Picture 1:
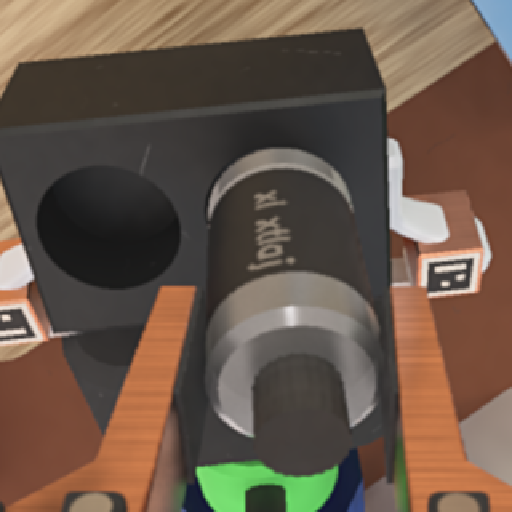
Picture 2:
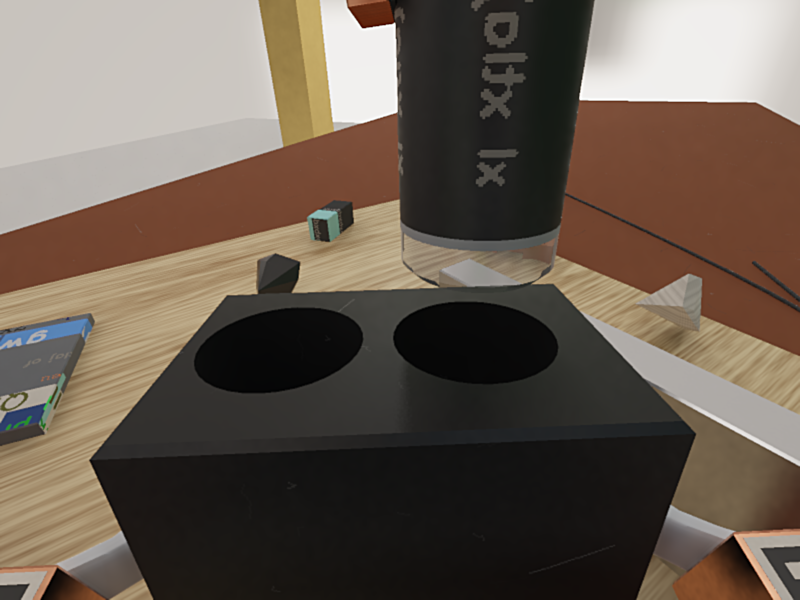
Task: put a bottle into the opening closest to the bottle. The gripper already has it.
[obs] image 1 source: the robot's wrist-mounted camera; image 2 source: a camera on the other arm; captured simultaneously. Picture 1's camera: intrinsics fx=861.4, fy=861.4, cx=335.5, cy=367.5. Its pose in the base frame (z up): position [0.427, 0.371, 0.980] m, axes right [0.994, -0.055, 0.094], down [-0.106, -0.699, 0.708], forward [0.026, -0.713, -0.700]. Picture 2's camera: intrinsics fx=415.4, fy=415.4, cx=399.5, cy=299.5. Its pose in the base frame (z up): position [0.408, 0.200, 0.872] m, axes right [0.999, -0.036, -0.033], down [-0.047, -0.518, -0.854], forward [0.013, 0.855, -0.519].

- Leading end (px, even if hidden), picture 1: (280, 209)
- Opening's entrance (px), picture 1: (275, 212)
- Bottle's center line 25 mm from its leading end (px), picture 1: (287, 280)
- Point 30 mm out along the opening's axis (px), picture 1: (282, 290)
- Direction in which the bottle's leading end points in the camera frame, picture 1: [-0.10, -0.65, 0.75]
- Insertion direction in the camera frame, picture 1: [-0.10, -0.63, 0.77]
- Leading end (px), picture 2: (475, 265)
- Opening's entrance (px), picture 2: (473, 335)
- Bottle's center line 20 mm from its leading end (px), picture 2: (481, 156)
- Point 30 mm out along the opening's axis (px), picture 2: (482, 170)
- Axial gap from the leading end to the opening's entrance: 11.4 mm
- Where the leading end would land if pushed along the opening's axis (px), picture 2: (472, 318)
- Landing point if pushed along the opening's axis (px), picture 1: (277, 182)

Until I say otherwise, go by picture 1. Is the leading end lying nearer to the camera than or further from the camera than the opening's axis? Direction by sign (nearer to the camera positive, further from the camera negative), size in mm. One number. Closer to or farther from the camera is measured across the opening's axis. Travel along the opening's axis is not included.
7.0

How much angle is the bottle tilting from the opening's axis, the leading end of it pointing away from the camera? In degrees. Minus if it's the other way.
-2

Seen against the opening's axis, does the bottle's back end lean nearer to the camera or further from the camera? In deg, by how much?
2° further

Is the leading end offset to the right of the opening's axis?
Yes

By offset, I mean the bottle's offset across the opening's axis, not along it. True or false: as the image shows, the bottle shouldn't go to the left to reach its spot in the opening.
False
